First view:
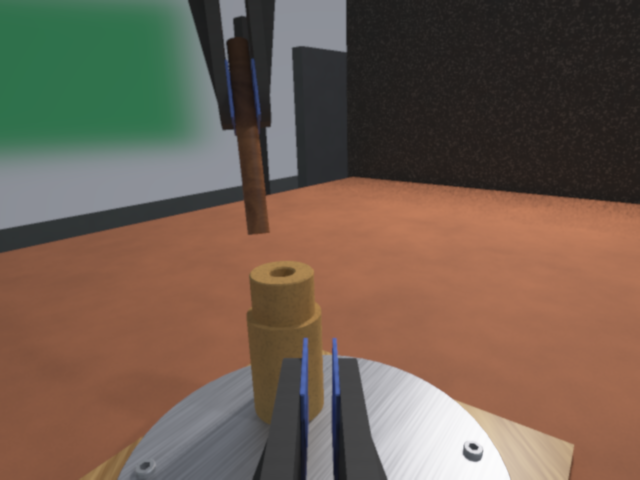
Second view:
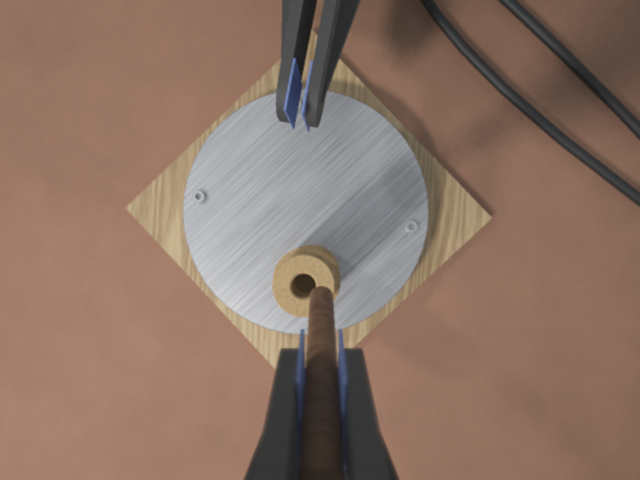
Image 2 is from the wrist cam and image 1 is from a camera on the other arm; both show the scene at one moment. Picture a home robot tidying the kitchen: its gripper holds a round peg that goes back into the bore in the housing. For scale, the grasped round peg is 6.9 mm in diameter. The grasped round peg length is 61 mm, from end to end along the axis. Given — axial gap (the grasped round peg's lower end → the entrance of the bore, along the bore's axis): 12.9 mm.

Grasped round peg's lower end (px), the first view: (258, 233)
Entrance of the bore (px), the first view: (281, 271)
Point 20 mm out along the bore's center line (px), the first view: (277, 211)
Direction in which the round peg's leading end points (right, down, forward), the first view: [0.11, 0.99, 0.00]
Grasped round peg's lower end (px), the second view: (321, 296)
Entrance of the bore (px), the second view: (303, 286)
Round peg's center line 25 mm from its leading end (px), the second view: (321, 346)
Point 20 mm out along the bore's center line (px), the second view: (298, 295)
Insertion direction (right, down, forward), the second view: [0.03, 0.00, 1.00]
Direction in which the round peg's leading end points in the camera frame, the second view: [0.00, -0.31, 0.95]
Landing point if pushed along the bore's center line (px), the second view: (322, 290)
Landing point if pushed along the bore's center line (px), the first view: (261, 271)

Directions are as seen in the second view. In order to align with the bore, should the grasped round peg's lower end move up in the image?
Yes

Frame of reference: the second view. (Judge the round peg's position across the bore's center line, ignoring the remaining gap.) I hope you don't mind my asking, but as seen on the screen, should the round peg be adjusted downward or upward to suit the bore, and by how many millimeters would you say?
Upward, 1.4 mm

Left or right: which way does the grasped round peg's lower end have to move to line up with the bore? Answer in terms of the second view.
Left

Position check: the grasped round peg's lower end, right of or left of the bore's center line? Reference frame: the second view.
Right

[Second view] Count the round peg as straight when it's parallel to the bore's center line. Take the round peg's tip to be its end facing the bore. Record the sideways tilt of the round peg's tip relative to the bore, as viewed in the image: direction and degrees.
Left, 2°

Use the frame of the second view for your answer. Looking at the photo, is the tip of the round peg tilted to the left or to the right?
To the left.

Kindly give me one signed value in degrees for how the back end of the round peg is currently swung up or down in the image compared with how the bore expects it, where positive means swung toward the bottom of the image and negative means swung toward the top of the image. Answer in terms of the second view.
+18°

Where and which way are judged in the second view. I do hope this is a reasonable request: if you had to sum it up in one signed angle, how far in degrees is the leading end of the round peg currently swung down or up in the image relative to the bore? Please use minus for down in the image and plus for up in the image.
+18°

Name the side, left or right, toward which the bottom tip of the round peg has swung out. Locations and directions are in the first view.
right

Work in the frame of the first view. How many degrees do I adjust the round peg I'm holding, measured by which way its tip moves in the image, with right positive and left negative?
-3°
